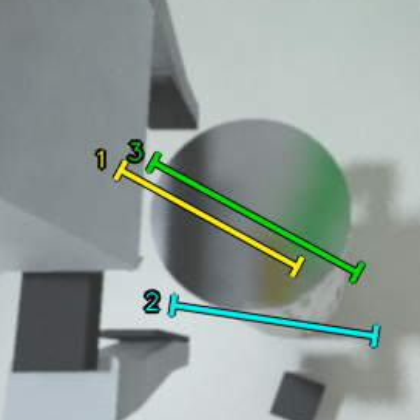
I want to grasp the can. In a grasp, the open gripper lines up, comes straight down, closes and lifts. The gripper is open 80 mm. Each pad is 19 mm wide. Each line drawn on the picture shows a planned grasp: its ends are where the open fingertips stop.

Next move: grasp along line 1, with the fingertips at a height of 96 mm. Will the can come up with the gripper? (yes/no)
no
